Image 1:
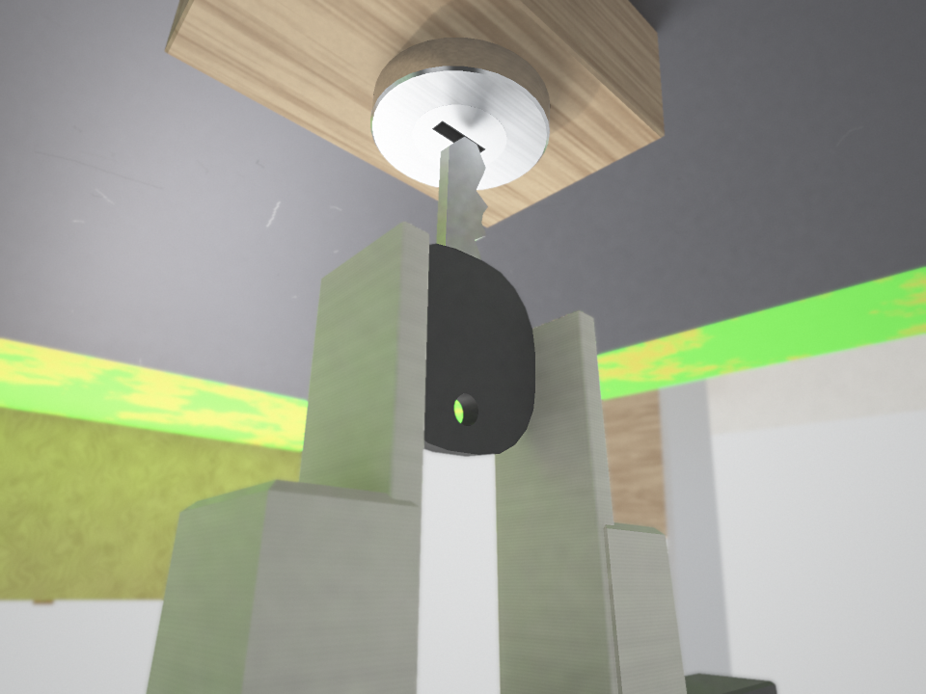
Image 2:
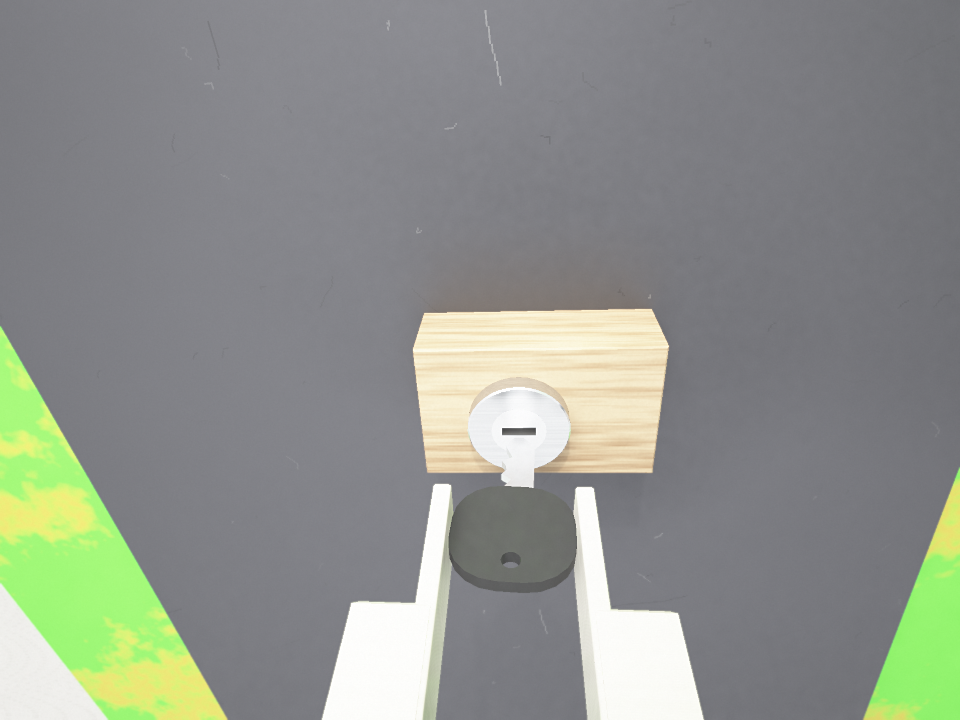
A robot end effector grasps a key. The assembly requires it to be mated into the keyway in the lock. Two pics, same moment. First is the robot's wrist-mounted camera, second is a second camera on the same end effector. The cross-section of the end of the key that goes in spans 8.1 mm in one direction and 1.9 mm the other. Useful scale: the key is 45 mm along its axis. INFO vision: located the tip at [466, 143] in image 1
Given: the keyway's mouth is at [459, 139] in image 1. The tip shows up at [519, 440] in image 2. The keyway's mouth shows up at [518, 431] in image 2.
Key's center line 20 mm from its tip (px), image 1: [462, 268]
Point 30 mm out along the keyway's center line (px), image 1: [445, 326]
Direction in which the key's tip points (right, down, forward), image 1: [0.03, -0.95, 0.30]
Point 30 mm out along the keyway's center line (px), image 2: [519, 517]
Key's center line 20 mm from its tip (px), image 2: [515, 495]
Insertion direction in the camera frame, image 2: [0.05, -0.50, 0.86]
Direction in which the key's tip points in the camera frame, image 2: [0.10, -0.50, 0.86]
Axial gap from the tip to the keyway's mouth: 1.8 mm
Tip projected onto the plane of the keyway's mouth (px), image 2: [519, 436]
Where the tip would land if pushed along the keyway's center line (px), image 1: [466, 133]

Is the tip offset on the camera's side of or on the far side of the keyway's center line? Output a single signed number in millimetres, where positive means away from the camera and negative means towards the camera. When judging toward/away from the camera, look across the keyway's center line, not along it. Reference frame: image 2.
1.7

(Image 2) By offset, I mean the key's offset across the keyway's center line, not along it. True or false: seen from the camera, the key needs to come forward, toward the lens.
True

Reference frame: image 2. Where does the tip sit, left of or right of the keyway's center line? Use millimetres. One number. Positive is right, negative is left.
0.0

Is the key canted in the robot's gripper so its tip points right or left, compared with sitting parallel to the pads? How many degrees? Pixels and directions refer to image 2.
3 degrees right

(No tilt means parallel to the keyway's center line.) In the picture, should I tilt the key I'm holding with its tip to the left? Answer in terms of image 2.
Yes

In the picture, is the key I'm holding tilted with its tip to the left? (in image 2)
No

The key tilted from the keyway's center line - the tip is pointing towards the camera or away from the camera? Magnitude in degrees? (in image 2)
0 degrees

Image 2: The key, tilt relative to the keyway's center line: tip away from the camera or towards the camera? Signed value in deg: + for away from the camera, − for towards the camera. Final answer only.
0

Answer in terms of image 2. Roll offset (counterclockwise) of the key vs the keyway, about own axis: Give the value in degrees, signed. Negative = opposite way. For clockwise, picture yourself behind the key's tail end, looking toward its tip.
-1

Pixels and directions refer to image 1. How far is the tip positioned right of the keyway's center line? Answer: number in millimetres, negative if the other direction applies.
1.0

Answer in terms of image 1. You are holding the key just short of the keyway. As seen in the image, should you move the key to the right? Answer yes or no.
No
